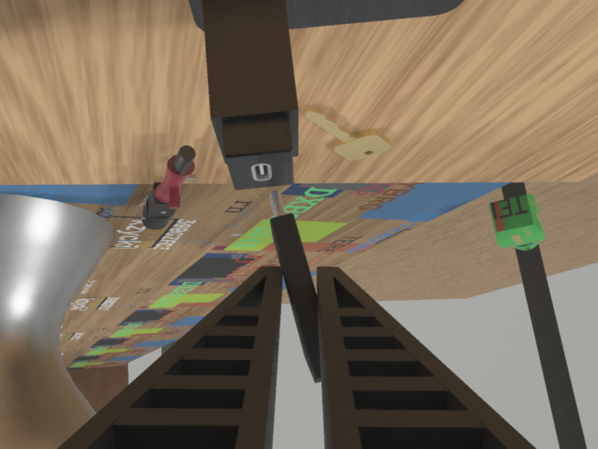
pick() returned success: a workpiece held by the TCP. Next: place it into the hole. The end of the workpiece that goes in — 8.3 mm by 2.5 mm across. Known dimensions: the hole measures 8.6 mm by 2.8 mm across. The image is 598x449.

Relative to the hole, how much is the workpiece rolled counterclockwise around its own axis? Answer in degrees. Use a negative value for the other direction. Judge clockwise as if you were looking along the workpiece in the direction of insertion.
0

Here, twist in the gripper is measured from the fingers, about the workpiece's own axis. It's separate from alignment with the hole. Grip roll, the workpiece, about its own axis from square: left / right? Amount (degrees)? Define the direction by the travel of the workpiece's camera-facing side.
1 degree left

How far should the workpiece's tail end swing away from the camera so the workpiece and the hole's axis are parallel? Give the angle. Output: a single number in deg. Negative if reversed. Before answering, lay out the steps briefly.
If it were straight, the workpiece would be seen about 71° from end-on
It's seen about 66° from end-on
Its tail end leans 71 - 66 = 5° closer to the camera, so its tip points farther from the camera
=> +5

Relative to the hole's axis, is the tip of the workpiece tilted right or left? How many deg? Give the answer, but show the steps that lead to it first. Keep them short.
Tip at (275, 197)
30 mm back along its center line: (308, 318)
If it were straight, that would be at (288, 324)
The difference has a component of 20.4 px right
At about 4.51 px/mm, that's 20.4 / 4.51 = 4.5 mm
Its tail end leans asin(4.5 / 30) = 9° that way, so its tip points left
=> 9 degrees left

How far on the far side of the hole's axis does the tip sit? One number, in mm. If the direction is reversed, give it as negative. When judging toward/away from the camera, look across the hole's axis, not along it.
+11.5

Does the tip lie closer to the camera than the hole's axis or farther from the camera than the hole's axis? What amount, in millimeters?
11.5 mm farther

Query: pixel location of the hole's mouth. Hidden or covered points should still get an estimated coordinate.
(261, 172)

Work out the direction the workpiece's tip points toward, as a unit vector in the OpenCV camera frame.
[-0.26, -0.90, 0.36]

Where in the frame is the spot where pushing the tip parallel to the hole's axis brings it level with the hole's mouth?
(274, 189)
